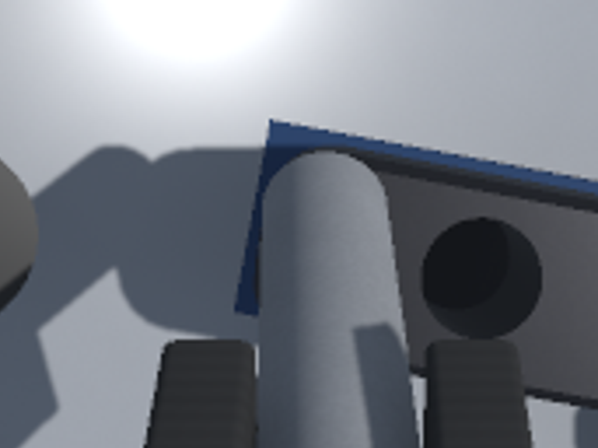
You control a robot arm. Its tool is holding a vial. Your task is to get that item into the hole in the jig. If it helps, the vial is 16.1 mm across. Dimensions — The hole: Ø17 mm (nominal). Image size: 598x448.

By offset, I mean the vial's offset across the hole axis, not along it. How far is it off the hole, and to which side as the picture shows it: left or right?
22.0 mm to the left
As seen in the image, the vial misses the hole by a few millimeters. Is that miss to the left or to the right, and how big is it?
To the left, 22.0 mm
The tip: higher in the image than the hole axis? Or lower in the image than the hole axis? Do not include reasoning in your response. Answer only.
higher
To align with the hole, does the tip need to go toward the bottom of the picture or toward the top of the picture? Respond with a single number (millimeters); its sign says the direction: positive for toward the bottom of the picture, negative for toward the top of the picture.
10.9
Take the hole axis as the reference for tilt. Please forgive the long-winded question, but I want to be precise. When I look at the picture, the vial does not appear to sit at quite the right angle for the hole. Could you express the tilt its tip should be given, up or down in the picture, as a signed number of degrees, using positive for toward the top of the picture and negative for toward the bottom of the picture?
-22°
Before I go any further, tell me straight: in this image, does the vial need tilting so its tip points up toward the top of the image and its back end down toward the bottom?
No
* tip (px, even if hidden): (324, 205)
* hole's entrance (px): (481, 278)
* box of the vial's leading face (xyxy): [268, 154, 380, 255]
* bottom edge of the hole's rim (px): (481, 340)
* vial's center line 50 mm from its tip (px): (336, 422)
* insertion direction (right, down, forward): [-0.05, -0.01, 1.00]
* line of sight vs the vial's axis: 26°
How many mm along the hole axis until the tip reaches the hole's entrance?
Unclear from nearly end-on: about 1 to 24 mm. A side view would settle it.
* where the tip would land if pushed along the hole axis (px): (322, 200)
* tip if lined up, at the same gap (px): (493, 288)
